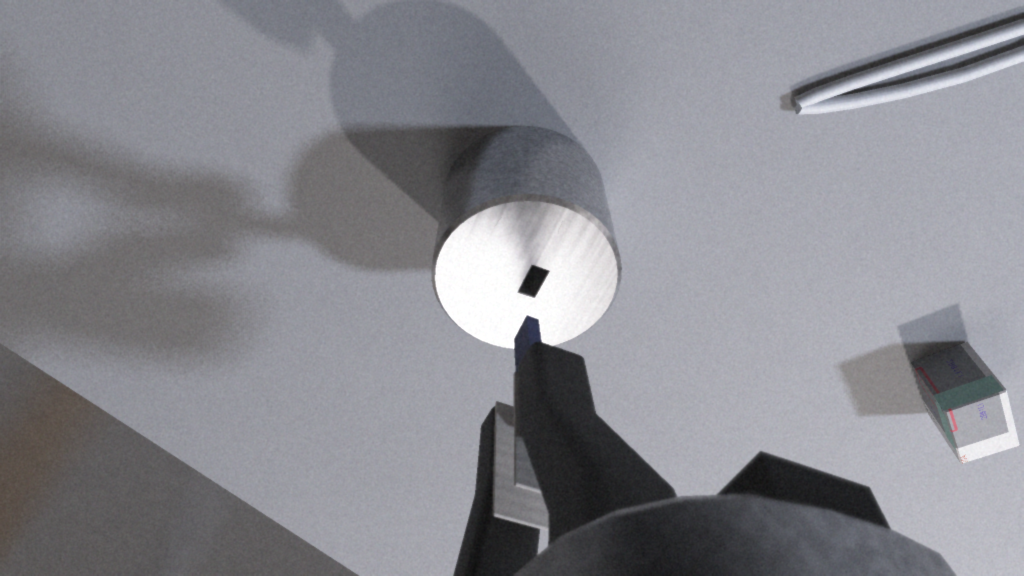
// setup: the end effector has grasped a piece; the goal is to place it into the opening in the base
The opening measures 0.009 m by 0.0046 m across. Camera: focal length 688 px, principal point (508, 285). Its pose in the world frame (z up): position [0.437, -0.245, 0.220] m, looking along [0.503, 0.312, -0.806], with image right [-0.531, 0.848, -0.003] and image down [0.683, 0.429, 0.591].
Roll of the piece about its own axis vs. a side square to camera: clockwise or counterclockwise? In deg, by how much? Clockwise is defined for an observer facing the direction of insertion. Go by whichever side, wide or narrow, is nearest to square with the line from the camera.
Clockwise, 29°
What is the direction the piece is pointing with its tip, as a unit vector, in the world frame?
[0.13, 0.04, -0.99]
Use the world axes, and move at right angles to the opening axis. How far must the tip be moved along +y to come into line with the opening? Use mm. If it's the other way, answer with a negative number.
-3
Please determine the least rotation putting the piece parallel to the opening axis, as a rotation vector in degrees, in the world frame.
[-3, 7, 0]
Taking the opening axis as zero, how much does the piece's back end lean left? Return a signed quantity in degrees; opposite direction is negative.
-2
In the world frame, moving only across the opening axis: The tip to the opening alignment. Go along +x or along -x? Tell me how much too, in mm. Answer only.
-x, 8 mm
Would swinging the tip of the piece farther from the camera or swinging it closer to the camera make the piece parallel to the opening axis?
Closer
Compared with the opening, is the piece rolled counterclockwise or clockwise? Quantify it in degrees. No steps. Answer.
Clockwise, 2°
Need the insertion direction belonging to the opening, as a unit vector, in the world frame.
[0.00, 0.00, -1.00]
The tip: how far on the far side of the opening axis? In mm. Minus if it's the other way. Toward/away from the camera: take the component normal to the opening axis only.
8
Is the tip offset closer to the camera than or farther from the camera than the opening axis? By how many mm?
Farther, 8 mm
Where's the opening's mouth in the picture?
(533, 281)
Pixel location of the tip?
(526, 329)
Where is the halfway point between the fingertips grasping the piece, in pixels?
(530, 395)
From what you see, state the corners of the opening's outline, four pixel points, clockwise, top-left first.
(532, 265), (548, 271), (534, 297), (518, 292)
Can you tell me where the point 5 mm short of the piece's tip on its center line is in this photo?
(527, 339)
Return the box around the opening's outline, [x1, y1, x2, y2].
[518, 265, 548, 297]
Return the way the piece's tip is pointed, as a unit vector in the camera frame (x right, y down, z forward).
[-0.03, -0.48, 0.88]
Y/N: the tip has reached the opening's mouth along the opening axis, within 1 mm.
No
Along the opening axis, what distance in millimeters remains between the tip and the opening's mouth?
9 mm
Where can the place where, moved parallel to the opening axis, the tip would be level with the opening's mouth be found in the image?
(525, 308)
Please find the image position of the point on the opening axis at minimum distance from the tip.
(534, 302)
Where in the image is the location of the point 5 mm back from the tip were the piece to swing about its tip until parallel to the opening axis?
(526, 342)
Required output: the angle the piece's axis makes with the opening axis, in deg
8°
